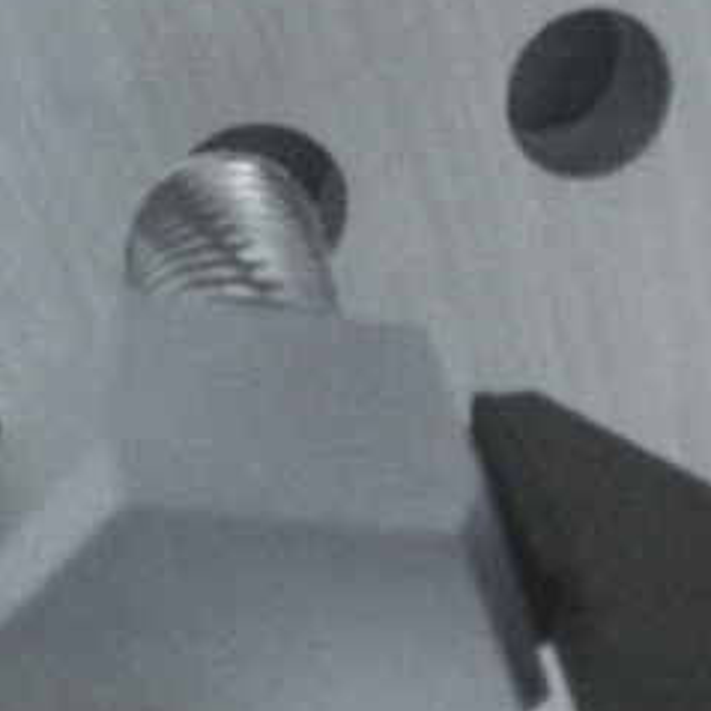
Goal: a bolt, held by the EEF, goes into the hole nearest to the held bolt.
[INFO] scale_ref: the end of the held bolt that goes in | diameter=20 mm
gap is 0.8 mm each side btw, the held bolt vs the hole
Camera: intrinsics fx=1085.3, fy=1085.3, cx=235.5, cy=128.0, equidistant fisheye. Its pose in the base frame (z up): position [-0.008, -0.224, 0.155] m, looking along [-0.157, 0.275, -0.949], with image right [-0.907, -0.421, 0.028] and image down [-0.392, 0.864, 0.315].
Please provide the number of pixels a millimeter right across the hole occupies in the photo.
8.5
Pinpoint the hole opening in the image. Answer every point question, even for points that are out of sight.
(259, 209)
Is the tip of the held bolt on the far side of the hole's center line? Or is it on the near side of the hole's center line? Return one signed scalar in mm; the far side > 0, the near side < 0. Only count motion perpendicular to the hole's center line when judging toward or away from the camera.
-4.3
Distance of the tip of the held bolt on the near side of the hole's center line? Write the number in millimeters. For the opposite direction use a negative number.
4.3
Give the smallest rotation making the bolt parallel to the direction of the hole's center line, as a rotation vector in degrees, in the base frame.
[0, 0, 0]
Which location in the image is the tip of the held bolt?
(224, 238)
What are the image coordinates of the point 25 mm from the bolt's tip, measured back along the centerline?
(229, 363)
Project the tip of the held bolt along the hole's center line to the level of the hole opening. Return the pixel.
(221, 178)
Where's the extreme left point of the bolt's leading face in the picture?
(136, 245)
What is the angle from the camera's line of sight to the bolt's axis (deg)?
24.2
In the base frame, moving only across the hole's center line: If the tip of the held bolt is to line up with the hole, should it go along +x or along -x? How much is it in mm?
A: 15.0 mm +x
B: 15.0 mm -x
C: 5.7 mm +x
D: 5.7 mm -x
D
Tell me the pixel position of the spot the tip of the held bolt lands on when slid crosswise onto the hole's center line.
(266, 272)
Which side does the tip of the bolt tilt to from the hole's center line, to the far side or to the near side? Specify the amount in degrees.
0.0°
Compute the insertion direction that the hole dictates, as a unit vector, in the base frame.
[0.00, 0.00, -1.00]
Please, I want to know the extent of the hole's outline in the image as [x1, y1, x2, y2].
[167, 123, 349, 291]
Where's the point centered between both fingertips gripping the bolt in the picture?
(236, 448)
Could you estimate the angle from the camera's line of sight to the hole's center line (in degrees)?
22.8
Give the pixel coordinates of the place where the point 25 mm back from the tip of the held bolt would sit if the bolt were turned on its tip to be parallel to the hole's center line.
(229, 363)
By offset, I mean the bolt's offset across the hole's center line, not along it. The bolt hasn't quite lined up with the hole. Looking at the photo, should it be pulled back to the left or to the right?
It should be pulled back to the right.
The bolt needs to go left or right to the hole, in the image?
Right
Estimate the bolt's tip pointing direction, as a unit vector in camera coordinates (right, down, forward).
[-0.03, -0.31, 0.95]
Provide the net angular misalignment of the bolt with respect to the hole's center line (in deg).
0.0
